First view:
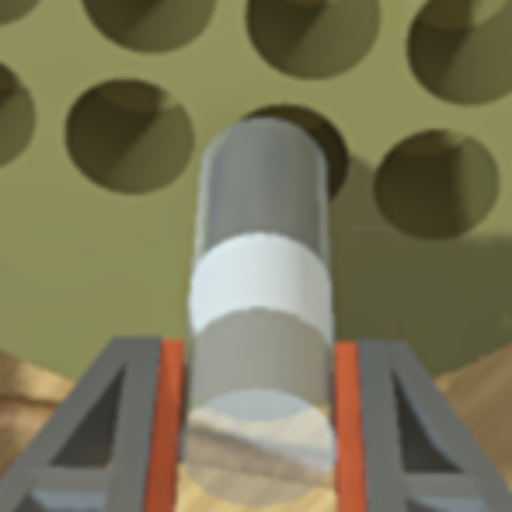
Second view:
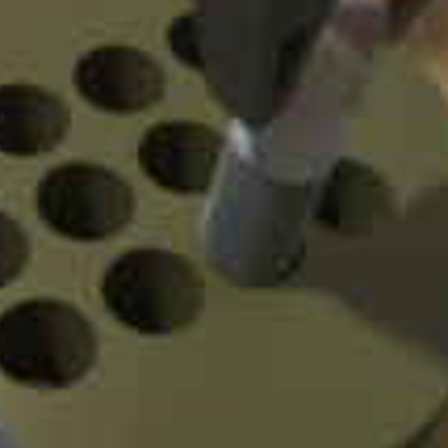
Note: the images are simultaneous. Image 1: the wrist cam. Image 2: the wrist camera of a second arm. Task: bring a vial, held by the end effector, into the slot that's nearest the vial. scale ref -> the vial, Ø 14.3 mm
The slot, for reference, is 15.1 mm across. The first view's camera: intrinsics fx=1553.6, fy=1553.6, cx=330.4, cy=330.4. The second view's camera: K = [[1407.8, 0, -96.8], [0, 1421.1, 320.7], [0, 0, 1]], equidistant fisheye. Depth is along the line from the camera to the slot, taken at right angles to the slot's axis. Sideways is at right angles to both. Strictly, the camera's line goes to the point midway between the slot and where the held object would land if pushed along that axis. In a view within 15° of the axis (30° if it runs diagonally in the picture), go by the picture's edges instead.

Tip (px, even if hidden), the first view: [263, 167]
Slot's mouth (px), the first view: [285, 162]
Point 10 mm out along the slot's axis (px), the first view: [284, 204]
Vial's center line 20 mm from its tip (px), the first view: [261, 267]
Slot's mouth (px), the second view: [255, 241]
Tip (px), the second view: [245, 243]
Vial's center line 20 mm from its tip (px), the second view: [278, 158]
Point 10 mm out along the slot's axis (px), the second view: [268, 198]
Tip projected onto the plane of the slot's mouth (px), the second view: [243, 249]
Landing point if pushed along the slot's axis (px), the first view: [263, 161]

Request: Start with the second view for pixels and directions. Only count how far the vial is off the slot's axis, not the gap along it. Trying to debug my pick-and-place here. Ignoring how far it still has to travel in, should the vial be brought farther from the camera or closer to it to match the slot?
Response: Farther

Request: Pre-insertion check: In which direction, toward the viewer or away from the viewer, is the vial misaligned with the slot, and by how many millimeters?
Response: Toward the viewer, 2.1 mm

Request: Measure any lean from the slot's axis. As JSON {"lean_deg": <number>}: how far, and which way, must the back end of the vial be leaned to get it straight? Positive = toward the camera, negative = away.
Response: {"lean_deg": -2}

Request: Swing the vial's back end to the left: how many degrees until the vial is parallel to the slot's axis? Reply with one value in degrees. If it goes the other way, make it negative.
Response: 3

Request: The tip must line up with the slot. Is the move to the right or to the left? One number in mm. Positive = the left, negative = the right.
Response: -1.3

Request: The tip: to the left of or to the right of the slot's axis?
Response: Left
